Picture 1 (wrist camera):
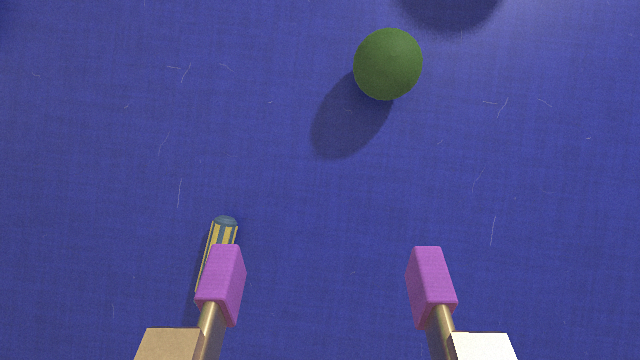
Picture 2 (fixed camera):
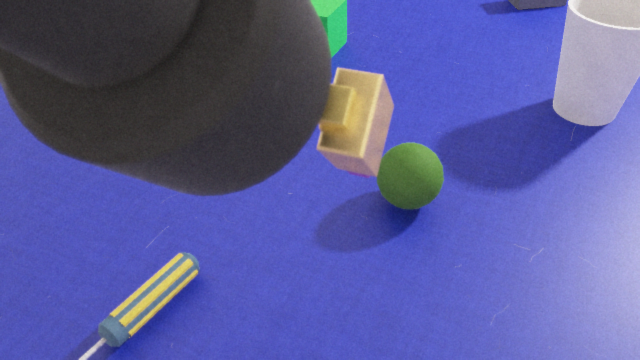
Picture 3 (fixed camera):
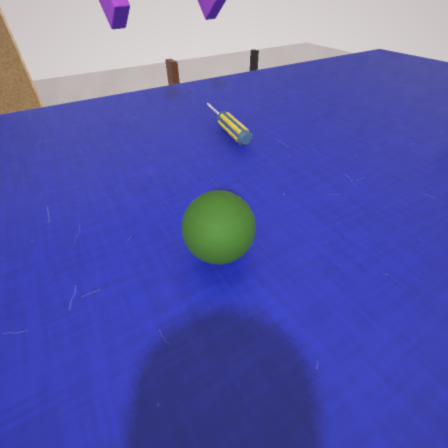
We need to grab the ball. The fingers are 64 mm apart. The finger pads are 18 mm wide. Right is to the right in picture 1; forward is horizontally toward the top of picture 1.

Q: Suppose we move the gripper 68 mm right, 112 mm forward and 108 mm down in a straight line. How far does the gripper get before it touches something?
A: About 143 mm
